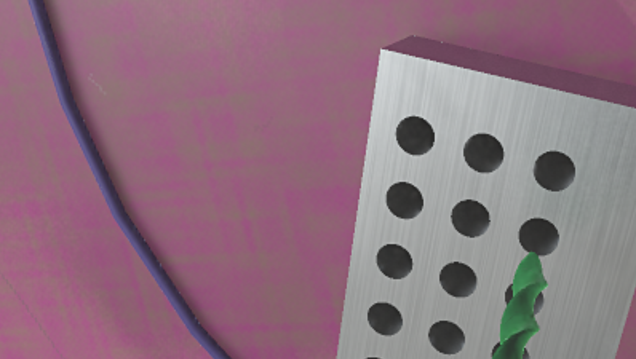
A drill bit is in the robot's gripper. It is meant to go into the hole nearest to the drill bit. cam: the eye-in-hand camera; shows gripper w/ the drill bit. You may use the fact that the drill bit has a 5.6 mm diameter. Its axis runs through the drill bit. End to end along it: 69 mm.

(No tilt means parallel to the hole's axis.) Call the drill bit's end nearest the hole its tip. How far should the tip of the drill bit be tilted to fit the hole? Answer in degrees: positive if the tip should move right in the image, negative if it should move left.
+3.4°
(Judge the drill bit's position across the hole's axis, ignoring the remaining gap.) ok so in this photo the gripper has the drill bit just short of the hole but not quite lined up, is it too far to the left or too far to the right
too far to the right
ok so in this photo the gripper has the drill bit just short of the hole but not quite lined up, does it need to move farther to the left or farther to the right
farther to the left
